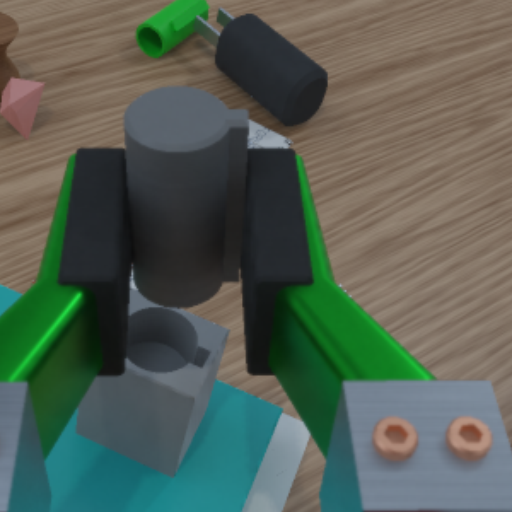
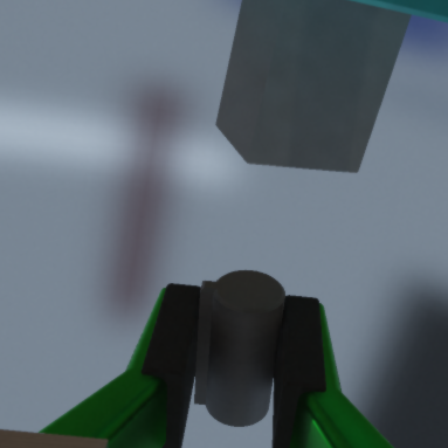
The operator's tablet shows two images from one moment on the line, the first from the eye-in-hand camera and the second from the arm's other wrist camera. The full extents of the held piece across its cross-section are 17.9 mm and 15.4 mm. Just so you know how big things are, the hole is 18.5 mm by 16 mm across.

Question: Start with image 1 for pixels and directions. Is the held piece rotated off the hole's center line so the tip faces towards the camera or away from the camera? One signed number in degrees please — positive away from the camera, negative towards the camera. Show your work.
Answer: Tip at [178, 276]
30 mm back along its center line: [177, 136]
If it were straight, that would be at [206, 145]
The difference has a component of 4.5 px away from the camera
At about 4.51 px/mm, that's 4.5 / 4.51 = 1.0 mm
Its tail end leans asin(1.0 / 30) = 2° that way, so its tip points towards the camera
Answer: -2
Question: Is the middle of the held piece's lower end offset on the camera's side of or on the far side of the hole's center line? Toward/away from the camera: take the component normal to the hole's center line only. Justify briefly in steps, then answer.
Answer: Image 1: tip at [178, 276], hole at [158, 338]
Image 2: tip at [249, 288], hole at [284, 150]
Let g be the gap along the axis, d the offset away from image 1's camera, and s the offset to the right in image 1
s ≈ 1.3 mm
In image 1 it looks 10.9 mm out along the axis: 0.59 g + 0.81 d = 10.9
In image 2 it looks 29.7 mm out along the axis: 0.95 g - 0.3 d + 0.07 s = 29.7
Solving: g = 28.8 mm, d = -7.5 mm
Answer: Camera's side
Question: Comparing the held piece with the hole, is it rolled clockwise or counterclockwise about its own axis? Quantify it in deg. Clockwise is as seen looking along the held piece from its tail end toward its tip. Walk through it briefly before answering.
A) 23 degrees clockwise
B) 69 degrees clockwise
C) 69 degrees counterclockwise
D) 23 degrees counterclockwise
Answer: Across its tip, its midline runs from [130, 276] to [226, 276]
Matched to the hole, that would run from [134, 263] to [223, 290]
So it's rolled about 23° counterclockwise
Answer: D
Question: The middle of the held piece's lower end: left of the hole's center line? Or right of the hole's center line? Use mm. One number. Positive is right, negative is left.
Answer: 1.3
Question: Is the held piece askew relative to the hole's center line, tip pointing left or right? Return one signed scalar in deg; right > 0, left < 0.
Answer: 8
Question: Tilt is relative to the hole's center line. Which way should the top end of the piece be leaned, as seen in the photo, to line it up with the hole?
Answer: Right
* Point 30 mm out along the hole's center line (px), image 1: [178, 238]
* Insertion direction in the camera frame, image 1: [-0.16, 0.67, 0.73]
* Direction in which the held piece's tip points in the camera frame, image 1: [-0.02, 0.71, 0.70]
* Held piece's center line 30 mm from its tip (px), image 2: [238, 391]
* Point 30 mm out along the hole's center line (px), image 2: [250, 275]
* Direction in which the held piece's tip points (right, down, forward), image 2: [0.10, -0.86, -0.51]
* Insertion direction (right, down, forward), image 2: [0.24, -0.86, -0.45]
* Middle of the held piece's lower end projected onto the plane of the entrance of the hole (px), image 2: [284, 162]
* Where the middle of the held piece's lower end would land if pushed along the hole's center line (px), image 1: [158, 371]
